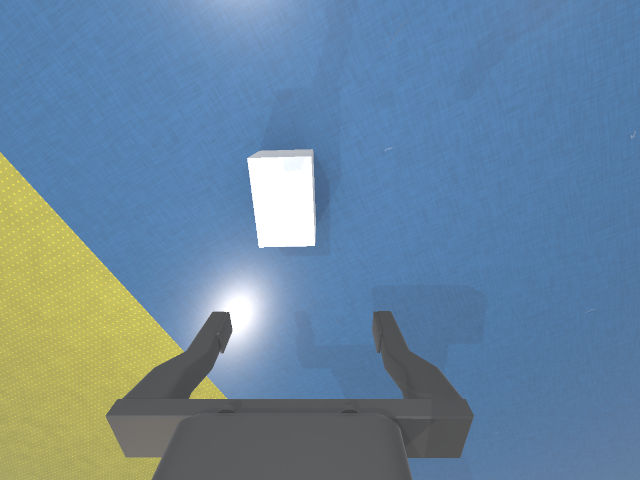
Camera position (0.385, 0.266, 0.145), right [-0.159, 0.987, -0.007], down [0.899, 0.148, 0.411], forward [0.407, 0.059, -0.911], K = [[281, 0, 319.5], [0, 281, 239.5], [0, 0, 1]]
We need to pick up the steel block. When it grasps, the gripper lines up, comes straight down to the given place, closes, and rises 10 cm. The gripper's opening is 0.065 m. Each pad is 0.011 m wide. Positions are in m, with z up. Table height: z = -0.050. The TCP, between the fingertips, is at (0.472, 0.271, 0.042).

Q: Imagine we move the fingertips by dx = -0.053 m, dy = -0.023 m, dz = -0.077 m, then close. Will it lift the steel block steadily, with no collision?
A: Yes

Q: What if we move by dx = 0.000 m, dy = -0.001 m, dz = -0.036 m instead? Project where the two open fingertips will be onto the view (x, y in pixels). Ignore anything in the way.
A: (247, 278) and (360, 278)

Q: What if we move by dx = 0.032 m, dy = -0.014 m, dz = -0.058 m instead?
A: (234, 297) and (328, 297)

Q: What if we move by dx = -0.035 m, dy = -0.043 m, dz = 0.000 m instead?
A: (124, 238) and (286, 237)

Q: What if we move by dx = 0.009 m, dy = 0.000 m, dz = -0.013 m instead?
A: (238, 317) and (364, 317)
